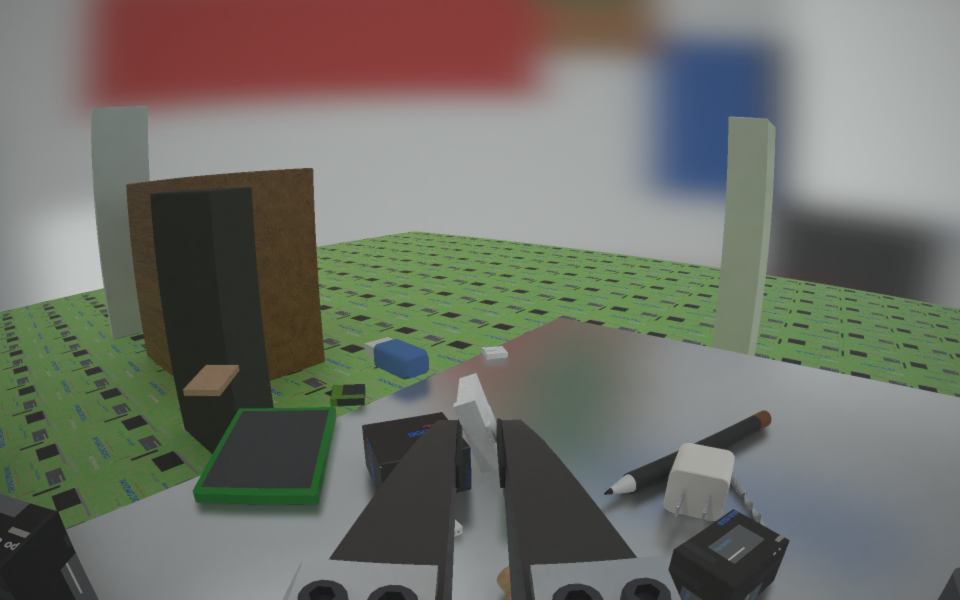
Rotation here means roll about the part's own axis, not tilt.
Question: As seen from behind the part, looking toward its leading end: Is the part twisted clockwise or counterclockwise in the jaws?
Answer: Counterclockwise
